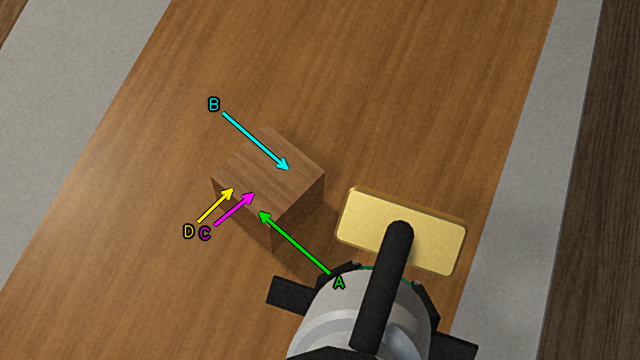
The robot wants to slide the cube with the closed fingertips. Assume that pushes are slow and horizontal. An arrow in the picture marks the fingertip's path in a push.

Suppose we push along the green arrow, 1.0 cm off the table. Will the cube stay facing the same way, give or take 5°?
No.
